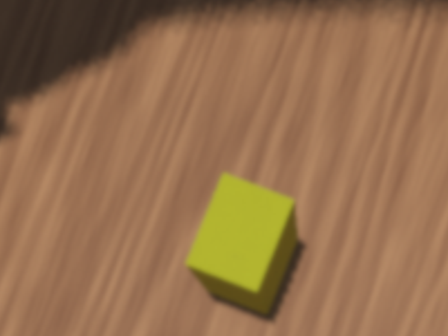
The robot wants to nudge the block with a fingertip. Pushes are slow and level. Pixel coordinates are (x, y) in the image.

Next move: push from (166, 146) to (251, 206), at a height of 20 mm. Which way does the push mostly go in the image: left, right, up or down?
right

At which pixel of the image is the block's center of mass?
(247, 249)

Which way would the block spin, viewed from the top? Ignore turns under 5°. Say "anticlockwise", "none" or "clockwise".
clockwise
